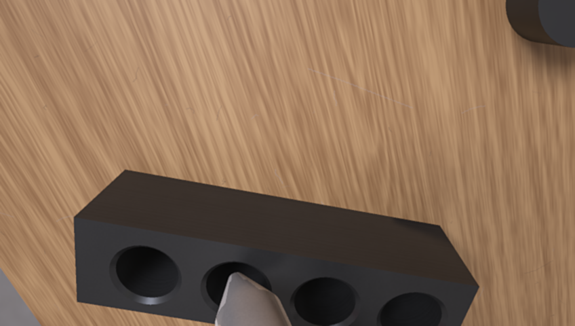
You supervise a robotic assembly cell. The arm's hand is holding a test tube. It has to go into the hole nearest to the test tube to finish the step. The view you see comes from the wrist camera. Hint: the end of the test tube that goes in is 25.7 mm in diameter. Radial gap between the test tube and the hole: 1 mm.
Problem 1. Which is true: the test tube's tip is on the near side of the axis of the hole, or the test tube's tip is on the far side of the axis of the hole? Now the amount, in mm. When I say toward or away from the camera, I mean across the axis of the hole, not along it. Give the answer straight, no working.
near side, 7.7 mm
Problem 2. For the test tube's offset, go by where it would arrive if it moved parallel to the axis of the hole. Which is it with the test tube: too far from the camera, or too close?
Too close to the camera, 7.7 mm.
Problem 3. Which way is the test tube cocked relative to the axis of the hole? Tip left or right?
left
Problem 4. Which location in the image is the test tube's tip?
(236, 278)
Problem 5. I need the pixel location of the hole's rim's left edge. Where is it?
(205, 284)
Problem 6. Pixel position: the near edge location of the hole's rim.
(241, 266)
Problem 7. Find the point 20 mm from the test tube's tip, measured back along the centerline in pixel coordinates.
(247, 311)
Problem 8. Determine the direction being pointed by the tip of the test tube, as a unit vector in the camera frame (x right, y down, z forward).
[-0.34, -0.36, 0.87]
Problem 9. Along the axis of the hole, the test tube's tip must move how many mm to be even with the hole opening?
1.3 mm
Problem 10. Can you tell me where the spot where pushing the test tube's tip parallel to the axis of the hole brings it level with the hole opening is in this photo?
(236, 276)
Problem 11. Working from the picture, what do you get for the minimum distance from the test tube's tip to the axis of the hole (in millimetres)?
7.8 mm
